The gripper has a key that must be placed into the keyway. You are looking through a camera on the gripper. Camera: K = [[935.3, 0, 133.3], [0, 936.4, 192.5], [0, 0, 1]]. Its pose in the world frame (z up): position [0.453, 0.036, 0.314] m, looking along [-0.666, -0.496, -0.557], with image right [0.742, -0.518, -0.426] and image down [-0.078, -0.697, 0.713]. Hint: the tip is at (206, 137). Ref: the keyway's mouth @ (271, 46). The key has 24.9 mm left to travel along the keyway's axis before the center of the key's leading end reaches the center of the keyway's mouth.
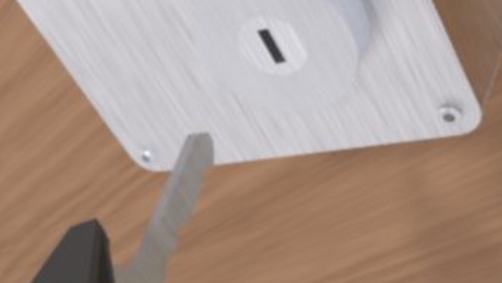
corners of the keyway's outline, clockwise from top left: (256, 30), (267, 28), (287, 61), (275, 64)
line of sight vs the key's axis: 48 degrees
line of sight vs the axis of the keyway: 44 degrees
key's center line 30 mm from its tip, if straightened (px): (130, 273)
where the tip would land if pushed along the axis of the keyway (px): (258, 44)
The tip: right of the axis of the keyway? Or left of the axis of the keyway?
left
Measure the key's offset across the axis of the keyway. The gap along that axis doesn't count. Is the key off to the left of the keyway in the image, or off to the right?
It's off to the left.
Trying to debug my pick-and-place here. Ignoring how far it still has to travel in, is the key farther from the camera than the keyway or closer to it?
Farther
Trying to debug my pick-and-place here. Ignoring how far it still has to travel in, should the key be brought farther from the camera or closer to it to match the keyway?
Closer
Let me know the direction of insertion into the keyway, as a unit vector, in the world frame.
[0.00, 0.00, -1.00]
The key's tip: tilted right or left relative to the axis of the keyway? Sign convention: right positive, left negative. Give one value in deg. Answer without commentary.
-5
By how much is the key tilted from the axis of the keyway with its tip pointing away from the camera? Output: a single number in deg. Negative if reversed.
+3
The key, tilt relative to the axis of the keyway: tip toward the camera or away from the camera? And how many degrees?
away, 3 degrees
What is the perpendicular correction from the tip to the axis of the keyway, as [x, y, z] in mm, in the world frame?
[2.4, -1.0, 0.0]
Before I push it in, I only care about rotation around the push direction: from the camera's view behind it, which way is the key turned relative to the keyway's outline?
Clockwise
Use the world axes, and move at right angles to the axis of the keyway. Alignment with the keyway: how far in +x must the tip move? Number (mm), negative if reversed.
+2
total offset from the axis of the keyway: 3 mm
